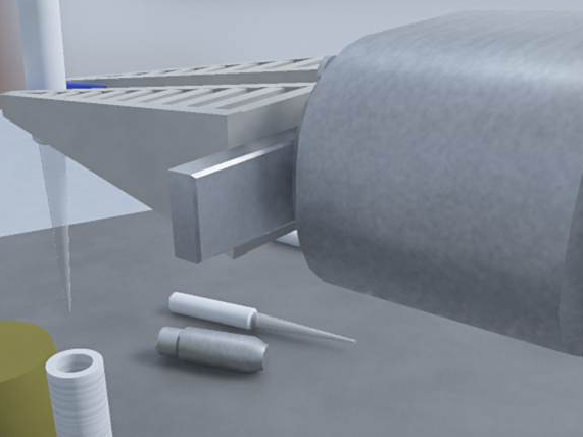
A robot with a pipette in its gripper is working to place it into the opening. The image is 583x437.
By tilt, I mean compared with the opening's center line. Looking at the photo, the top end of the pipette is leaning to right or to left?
right
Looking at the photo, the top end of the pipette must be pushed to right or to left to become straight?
left
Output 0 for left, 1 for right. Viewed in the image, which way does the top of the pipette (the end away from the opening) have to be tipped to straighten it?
0
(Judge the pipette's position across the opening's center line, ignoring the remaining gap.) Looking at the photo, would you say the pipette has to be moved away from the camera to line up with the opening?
Yes
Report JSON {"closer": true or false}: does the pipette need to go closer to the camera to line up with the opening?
{"closer": false}
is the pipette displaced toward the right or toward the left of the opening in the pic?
toward the right
